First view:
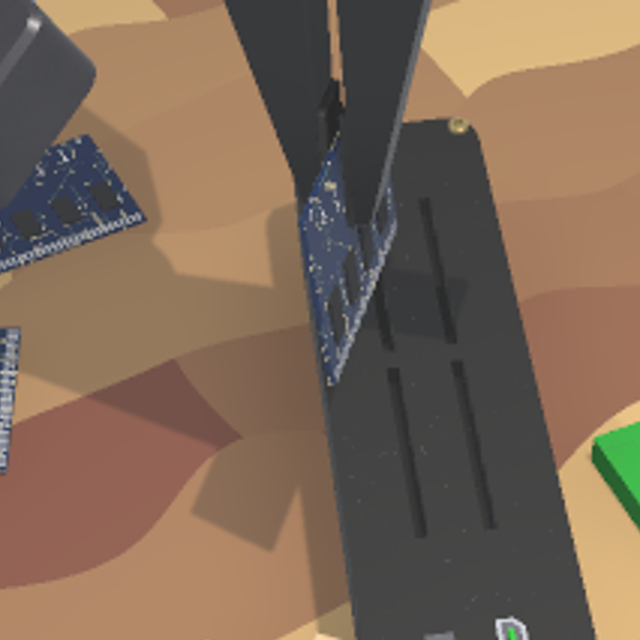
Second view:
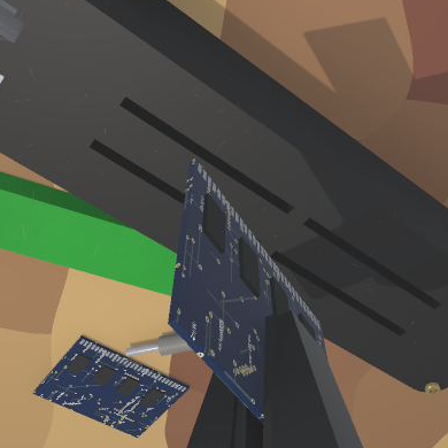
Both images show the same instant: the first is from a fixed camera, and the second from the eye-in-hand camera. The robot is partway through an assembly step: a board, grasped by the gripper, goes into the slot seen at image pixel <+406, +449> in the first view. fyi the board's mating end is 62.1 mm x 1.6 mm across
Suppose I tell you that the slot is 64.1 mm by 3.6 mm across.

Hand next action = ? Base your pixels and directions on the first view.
Swing the board's tail end 4° to the right, pivoting on its leading end. Twist it 22° anticlockwise, as seen from its tail end. Move the board 9 mm to the right and 14 mm toward the viewer. Then push it straight in.
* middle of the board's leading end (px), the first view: [364, 304]
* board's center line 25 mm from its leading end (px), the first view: [351, 227]
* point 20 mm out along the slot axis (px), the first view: [404, 396]
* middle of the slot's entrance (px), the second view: [211, 159]
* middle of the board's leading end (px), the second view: [261, 249]
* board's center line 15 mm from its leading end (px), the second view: [264, 289]
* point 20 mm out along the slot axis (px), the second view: [204, 195]
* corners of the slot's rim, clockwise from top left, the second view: [125, 96], [294, 207], [287, 214], [119, 105]
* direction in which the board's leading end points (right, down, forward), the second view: [-0.09, -0.46, 0.88]
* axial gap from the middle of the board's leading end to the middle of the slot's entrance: 40 mm
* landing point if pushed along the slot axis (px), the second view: [264, 167]
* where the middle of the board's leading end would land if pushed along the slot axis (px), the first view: [372, 414]
